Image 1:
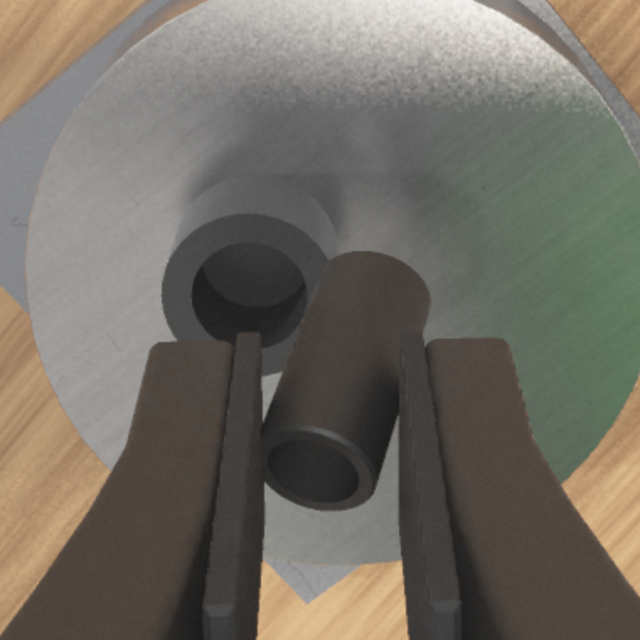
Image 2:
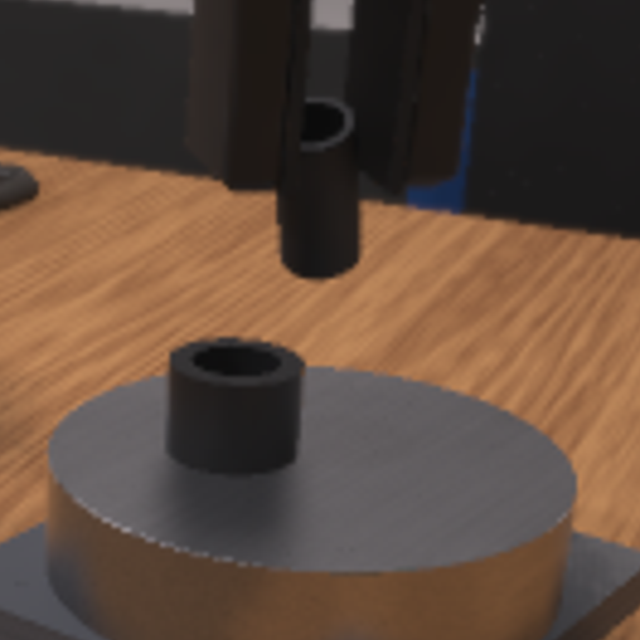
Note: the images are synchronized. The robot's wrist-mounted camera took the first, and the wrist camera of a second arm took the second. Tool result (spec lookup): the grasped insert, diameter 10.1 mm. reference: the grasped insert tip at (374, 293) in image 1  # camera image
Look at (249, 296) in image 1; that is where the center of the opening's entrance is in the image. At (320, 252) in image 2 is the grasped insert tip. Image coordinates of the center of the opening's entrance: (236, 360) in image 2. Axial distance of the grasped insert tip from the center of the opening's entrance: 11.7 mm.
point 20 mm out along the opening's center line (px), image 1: (235, 387)
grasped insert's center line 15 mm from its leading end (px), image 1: (330, 421)
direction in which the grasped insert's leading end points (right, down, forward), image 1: [0.24, -0.63, 0.74]
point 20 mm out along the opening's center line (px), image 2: (246, 202)
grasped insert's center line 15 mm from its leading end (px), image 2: (315, 158)
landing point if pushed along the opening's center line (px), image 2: (313, 341)
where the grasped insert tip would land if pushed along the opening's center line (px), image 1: (373, 246)
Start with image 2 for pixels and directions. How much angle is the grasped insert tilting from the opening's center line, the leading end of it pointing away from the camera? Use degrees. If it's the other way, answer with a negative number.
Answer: +26
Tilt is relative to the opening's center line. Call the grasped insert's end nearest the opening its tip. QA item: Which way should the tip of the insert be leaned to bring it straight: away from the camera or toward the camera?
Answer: The tip should be leaned 26° toward the camera.
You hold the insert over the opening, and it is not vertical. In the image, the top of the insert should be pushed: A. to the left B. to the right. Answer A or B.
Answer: B
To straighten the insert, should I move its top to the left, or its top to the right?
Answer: Top to the right
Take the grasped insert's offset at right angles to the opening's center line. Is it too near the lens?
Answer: No
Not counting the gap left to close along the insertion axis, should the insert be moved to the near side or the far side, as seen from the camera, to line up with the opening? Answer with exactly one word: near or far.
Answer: near
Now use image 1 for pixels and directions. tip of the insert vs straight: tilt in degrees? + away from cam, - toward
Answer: -24°
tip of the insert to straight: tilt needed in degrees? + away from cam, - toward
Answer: +24°
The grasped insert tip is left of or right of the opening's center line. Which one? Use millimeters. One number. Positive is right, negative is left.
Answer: +11.4
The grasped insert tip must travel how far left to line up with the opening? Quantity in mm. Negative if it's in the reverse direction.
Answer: +11.4
